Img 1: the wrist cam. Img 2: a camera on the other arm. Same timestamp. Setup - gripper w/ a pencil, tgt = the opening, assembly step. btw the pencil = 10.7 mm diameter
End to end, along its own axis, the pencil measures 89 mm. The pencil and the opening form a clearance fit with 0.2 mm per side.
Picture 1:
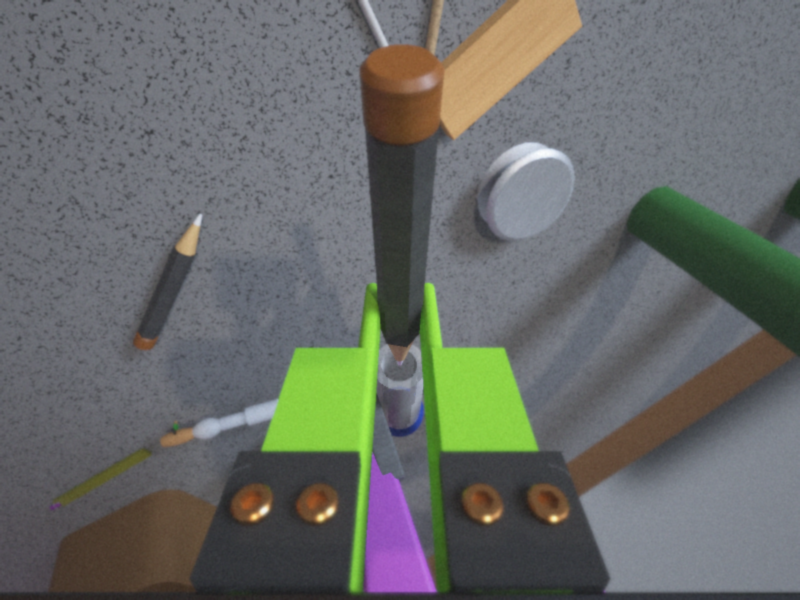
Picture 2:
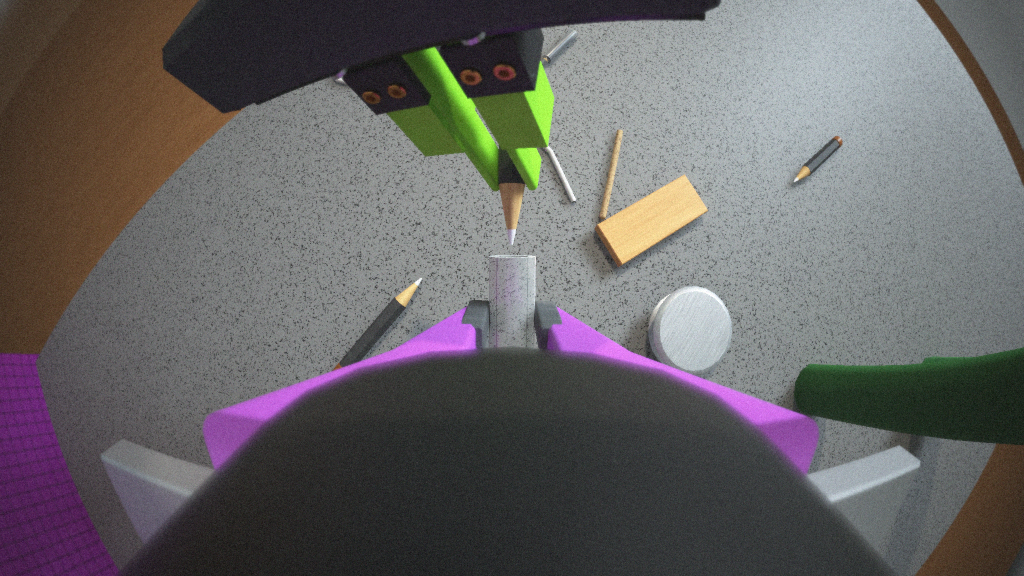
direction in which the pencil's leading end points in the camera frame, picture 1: [0.00, 0.55, 0.83]
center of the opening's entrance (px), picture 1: (399, 364)
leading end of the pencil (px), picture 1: (399, 364)
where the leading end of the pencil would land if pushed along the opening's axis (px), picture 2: (511, 256)
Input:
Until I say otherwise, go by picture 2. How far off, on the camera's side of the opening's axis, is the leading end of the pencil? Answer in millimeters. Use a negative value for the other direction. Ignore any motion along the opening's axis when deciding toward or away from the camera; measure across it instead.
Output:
2
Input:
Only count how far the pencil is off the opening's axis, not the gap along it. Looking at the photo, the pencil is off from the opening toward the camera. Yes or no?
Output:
Yes
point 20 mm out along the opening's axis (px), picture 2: (512, 199)
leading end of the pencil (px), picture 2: (511, 244)
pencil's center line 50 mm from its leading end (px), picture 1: (400, 259)
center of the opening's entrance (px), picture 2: (512, 256)
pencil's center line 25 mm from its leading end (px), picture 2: (512, 173)
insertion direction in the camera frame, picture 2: [-0.01, 0.99, 0.14]
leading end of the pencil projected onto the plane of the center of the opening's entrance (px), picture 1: (399, 369)
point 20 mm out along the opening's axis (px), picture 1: (399, 334)
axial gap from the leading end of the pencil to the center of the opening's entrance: 4 mm
